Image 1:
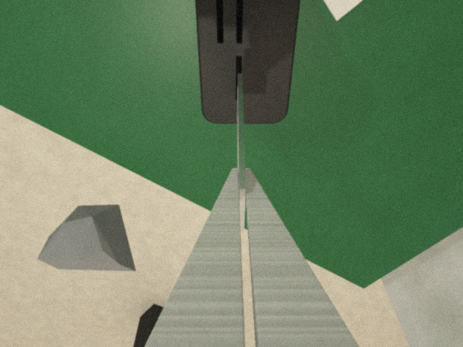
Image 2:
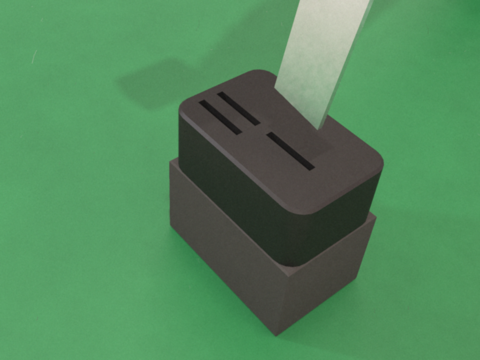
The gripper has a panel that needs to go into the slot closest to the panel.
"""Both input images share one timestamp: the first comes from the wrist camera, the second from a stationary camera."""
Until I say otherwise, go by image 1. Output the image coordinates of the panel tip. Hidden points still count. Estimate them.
[239, 95]
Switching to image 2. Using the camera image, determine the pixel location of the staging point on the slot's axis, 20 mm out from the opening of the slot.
[295, 120]
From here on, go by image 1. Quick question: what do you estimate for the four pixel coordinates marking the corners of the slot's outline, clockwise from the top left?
[235, 55], [242, 55], [241, 100], [235, 100]
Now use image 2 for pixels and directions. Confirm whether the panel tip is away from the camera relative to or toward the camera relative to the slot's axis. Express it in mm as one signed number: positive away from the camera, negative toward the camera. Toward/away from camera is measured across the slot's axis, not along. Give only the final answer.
0
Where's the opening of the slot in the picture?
[290, 150]
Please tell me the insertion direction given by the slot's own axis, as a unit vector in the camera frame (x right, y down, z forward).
[-0.07, 0.70, 0.71]
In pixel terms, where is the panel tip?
[297, 107]
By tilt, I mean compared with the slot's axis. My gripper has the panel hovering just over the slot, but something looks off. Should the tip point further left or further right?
Further right.
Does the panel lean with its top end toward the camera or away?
toward
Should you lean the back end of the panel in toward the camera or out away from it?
away
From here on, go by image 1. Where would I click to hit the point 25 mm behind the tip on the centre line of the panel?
[240, 118]
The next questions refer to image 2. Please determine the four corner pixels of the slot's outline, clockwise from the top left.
[265, 134], [271, 131], [315, 167], [309, 170]
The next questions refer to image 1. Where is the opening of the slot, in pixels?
[238, 79]
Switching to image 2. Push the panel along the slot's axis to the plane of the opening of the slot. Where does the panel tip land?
[290, 150]
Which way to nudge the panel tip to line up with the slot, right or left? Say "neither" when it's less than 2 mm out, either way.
neither
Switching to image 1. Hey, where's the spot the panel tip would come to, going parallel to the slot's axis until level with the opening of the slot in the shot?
[238, 79]
